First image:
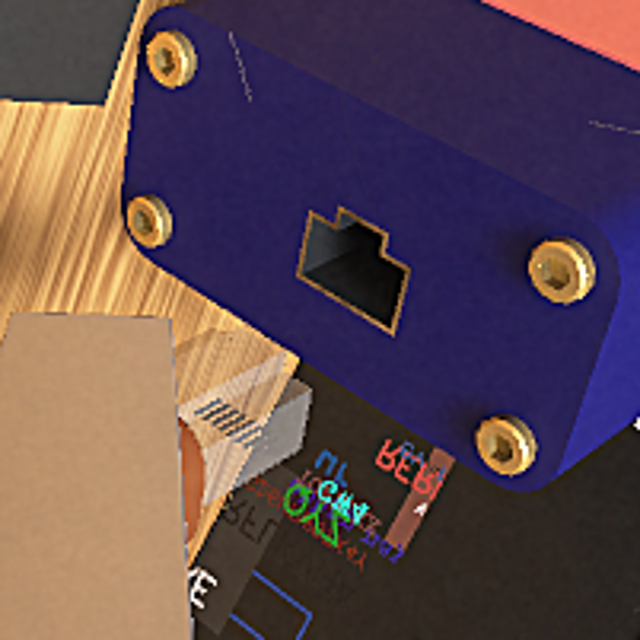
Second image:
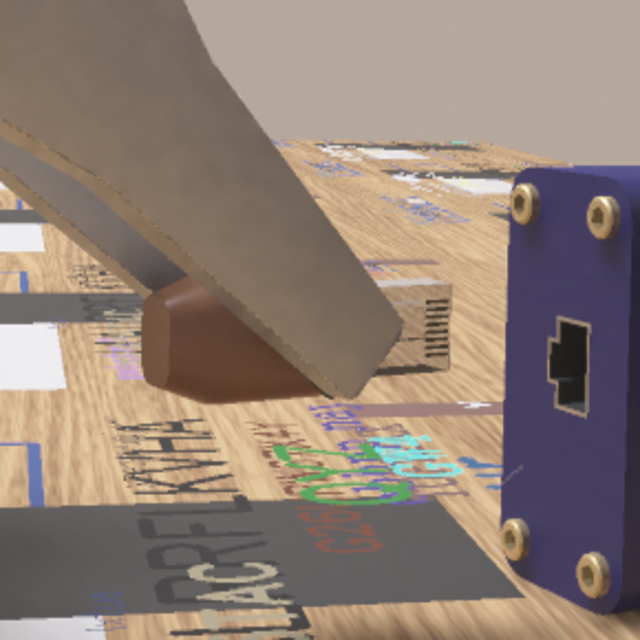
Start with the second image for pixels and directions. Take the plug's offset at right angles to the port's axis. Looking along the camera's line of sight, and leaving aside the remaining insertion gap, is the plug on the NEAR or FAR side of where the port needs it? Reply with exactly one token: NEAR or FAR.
NEAR

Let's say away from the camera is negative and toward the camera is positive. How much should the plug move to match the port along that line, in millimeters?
-2 mm

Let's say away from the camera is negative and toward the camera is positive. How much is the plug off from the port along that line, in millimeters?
+2 mm

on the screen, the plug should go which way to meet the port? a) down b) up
a

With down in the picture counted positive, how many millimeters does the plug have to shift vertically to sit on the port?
7 mm

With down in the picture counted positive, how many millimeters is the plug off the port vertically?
-7 mm
